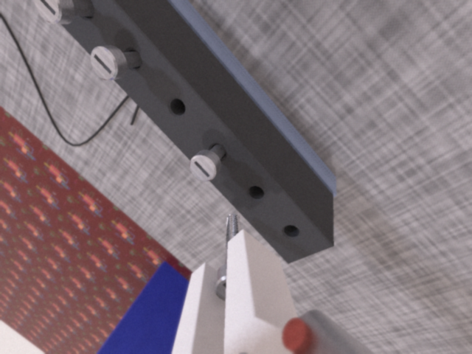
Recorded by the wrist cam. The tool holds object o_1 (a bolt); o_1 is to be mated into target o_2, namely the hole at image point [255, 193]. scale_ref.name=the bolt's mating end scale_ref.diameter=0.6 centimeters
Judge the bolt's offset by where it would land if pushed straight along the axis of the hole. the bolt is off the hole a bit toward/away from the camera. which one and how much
away, 12.2 mm
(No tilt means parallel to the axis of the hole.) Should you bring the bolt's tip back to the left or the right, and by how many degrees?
The right, 14°
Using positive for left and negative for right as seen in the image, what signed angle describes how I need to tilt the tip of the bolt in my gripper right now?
-14°
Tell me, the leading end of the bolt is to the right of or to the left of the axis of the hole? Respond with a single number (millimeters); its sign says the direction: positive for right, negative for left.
-4.1
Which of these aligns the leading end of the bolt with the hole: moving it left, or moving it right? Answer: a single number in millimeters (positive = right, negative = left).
4.1
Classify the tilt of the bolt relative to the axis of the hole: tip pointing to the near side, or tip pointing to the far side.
far side
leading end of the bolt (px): (233, 218)
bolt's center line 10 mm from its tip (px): (233, 231)
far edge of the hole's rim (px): (252, 199)
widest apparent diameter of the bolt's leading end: 13 px
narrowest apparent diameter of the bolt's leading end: 11 px
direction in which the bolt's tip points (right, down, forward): [0.00, -0.37, 0.93]
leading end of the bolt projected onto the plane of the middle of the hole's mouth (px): (239, 208)
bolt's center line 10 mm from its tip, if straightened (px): (226, 233)
